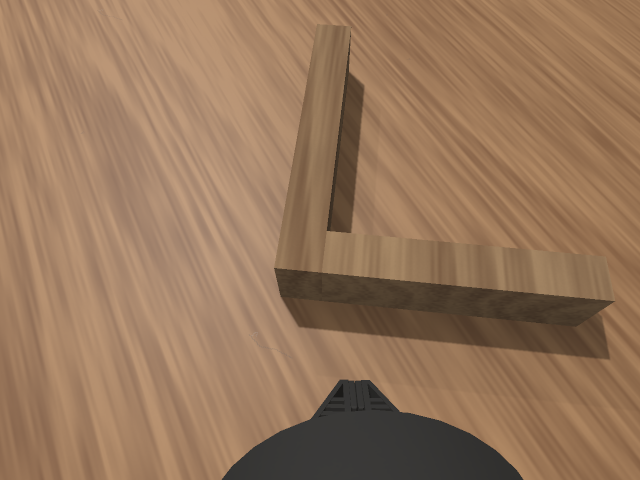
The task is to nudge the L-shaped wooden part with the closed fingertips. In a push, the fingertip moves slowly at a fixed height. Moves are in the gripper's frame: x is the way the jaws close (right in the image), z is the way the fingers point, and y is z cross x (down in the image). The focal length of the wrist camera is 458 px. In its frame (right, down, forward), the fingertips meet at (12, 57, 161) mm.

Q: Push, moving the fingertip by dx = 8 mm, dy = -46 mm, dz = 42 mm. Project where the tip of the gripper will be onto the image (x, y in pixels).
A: (370, 244)

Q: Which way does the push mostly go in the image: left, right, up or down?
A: up

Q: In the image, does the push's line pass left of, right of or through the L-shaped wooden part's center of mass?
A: Through it

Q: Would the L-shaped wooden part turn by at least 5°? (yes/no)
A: no

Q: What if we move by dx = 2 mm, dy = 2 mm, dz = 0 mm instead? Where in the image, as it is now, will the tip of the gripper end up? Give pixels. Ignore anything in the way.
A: (361, 407)
